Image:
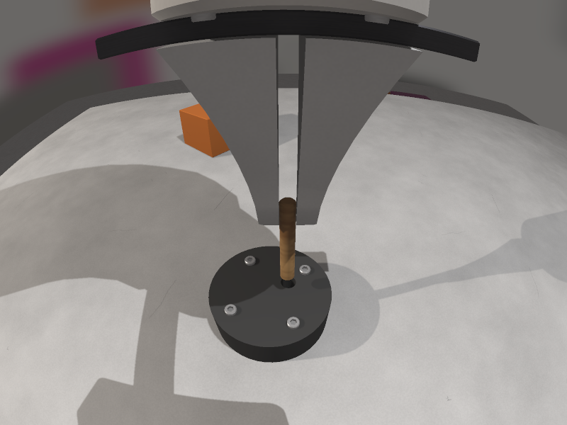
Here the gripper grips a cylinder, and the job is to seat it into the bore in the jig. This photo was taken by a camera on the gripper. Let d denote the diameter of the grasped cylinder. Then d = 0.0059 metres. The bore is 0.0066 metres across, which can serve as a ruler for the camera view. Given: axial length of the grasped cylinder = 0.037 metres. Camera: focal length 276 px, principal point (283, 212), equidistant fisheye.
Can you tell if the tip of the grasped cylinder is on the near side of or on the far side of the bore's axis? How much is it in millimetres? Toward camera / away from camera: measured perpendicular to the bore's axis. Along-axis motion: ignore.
Near side, 3.3 mm
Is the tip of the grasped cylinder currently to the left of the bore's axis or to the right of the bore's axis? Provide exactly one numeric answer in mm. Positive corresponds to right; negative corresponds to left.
-0.5
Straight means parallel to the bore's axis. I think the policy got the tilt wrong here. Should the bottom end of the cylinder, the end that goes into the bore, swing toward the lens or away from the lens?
away
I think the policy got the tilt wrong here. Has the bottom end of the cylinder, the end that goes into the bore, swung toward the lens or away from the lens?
toward
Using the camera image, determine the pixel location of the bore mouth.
(288, 281)
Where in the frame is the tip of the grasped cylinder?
(287, 276)
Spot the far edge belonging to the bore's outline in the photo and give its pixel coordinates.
(288, 276)
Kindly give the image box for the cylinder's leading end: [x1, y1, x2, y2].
[282, 272, 292, 280]
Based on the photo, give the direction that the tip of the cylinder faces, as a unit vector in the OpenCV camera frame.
[0.01, 0.83, 0.56]
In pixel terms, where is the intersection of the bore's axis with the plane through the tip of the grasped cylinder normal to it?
(288, 270)
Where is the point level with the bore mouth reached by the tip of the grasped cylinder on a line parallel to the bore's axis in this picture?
(287, 287)
